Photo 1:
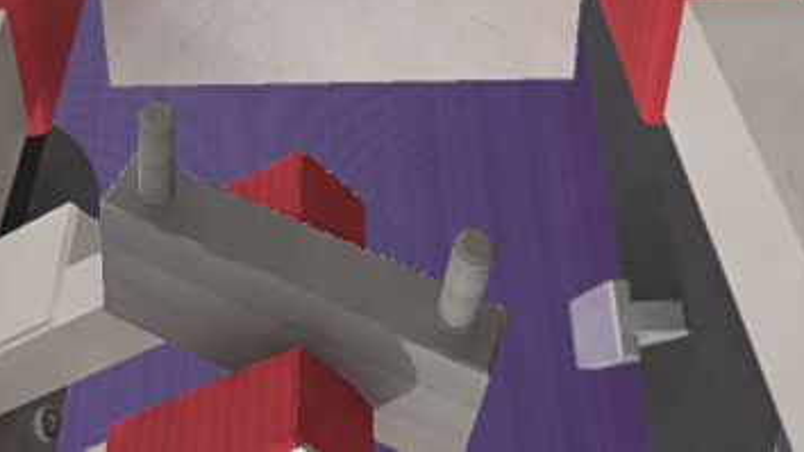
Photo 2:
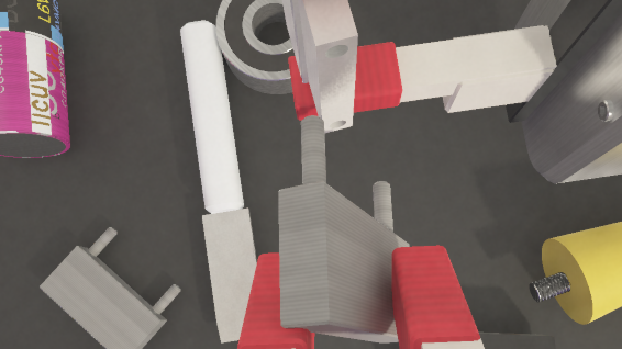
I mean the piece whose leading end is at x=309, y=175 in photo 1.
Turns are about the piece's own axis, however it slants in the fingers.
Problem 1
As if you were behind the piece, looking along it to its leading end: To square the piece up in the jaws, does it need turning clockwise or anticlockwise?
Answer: Clockwise
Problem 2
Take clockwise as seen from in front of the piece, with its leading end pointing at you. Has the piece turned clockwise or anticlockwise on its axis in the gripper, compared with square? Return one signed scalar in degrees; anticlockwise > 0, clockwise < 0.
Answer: -22.8
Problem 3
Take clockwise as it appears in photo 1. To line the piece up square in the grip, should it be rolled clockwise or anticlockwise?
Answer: Anticlockwise
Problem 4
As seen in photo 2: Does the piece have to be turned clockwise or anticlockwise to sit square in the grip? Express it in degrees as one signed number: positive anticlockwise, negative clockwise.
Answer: -22.8
